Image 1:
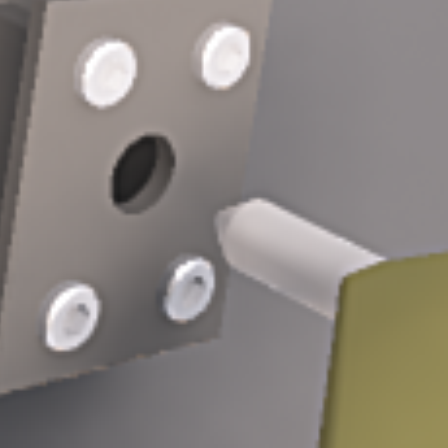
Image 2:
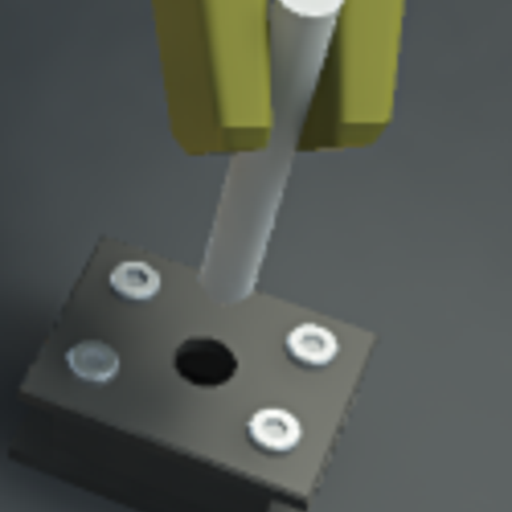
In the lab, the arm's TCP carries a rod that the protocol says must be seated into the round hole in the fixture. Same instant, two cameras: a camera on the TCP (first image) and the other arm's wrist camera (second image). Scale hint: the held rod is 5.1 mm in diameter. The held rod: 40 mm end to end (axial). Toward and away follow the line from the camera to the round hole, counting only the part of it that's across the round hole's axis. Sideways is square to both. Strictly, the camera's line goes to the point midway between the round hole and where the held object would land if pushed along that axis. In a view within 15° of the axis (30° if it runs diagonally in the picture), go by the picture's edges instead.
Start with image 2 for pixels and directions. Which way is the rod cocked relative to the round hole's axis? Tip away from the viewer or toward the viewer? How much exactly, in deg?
Away, 0.4 degrees
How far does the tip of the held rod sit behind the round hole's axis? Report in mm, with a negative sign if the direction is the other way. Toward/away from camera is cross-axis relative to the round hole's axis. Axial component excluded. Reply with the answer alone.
0.2
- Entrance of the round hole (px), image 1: (142, 174)
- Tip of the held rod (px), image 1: (221, 219)
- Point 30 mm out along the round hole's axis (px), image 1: (428, 325)
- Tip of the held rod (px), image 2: (220, 301)
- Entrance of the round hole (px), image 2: (205, 361)
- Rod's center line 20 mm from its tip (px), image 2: (261, 159)
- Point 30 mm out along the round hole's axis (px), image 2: (262, 154)
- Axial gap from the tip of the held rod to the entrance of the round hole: 9.3 mm
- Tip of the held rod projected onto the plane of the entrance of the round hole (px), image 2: (204, 359)
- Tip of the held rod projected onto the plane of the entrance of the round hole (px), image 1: (140, 176)
